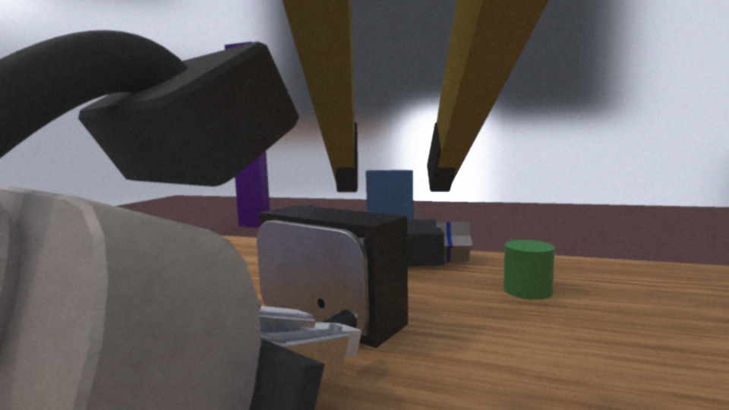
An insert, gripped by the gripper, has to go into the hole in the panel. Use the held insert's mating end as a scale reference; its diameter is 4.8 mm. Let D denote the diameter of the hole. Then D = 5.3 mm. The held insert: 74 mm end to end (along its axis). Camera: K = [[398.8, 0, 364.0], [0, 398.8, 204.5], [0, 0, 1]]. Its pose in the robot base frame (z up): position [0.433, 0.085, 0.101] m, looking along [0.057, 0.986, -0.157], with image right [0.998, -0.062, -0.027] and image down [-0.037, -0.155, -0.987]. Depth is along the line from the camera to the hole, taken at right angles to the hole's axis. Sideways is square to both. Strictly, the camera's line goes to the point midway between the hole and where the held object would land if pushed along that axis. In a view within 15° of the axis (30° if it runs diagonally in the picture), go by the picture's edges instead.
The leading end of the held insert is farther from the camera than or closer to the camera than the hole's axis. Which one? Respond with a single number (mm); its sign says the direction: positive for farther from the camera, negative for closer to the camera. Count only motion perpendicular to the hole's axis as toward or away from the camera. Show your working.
Tip at [354, 316], hole at [321, 303]
Gap along the axis ≈ 8.2 mm
Pushed straight in, it lands at [364, 310]
Its miss has a component of 35.6 px closer to the camera
Scale that way ≈ 1.42 px/mm
Offset = 35.6 / 1.42 = 25.1 mm
Answer: -25.1

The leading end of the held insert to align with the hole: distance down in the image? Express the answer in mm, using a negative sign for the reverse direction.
-13.2

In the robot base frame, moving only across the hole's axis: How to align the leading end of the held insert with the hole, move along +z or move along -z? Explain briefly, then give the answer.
Move down in the image ≈ -13.2 mm, along [0.43, -0.35, -0.83]
Move farther from the camera ≈ 25.0 mm, along [-0.64, 0.53, -0.55]
z: -13.2 × -0.83 + 25.0 × -0.55 = -2.8 mm
Answer: -z

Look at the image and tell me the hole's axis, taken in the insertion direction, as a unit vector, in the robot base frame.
[0.64, 0.77, 0.00]

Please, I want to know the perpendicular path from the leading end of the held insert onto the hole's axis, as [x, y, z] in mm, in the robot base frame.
[-21.7, 17.9, -2.8]

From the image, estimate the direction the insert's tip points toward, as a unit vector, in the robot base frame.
[0.58, 0.81, -0.04]
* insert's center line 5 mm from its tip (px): [347, 320]
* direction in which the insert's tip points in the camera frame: [0.53, -0.11, 0.84]
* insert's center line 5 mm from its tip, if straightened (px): [347, 320]
